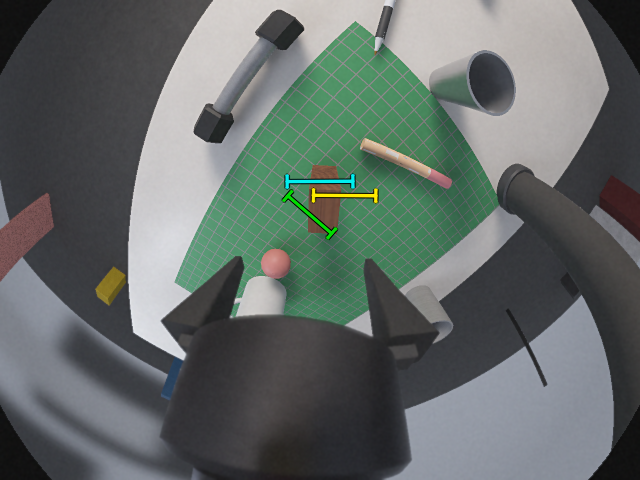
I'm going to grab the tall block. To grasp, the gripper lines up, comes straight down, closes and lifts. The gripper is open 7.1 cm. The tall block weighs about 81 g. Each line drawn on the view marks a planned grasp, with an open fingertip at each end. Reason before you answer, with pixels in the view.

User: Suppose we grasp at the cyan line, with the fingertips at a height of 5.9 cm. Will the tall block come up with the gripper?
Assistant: Open fingertips: (287, 181) and (352, 181)
Way in: clear.
The fingers overlap it by 3.0 cm from their tips.
Width at the pads: 3.1 cm
Once gripped, the pads press on it head-on.
Weight: about 81 g
Center of mass: (323, 195), 2.3 cm horizontally from the middle of where it's gripped
The pads can hold that.
Answer: Yes
